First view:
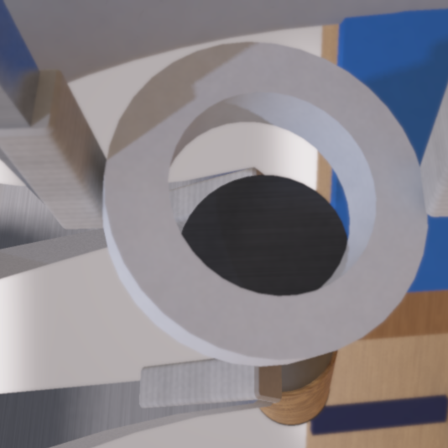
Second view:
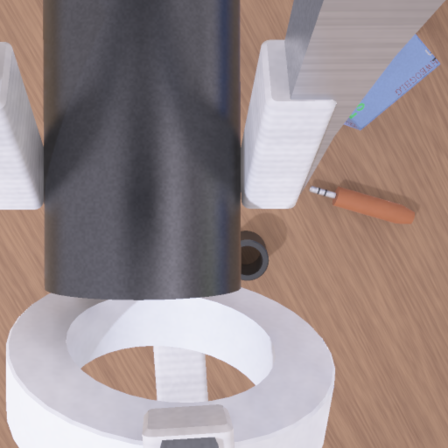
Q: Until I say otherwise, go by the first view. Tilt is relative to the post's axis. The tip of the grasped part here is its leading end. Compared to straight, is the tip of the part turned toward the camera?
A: No
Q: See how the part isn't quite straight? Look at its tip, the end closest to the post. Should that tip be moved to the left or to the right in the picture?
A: Right
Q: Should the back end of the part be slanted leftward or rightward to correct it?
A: It should be slanted leftward.
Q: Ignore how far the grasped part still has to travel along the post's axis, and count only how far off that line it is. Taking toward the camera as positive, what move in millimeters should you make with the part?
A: 3.4 mm
